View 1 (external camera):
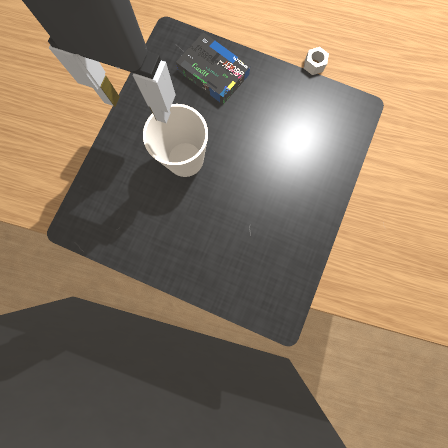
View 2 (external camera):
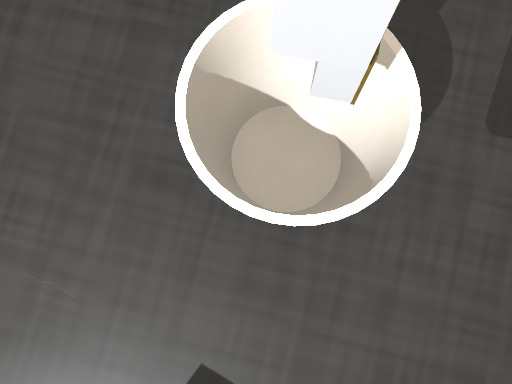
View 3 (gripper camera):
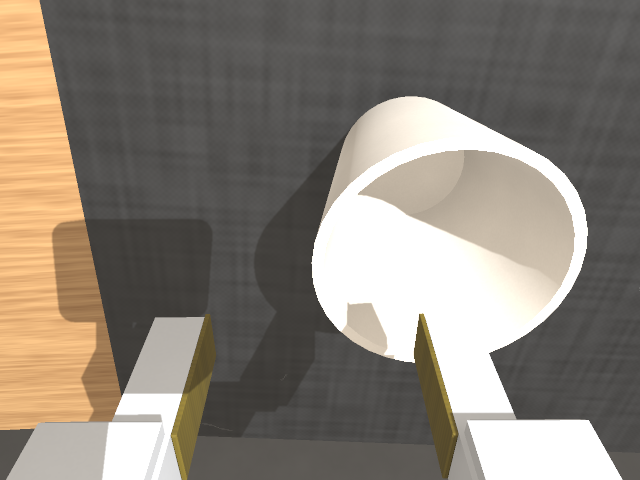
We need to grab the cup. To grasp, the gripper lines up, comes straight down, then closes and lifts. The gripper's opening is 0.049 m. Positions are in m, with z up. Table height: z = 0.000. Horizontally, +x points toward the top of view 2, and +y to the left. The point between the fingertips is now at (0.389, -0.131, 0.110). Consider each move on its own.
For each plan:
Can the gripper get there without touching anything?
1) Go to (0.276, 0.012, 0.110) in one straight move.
Yes.
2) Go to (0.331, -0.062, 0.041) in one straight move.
No.
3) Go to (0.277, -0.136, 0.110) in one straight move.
Yes.
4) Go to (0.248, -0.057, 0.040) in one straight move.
Yes.
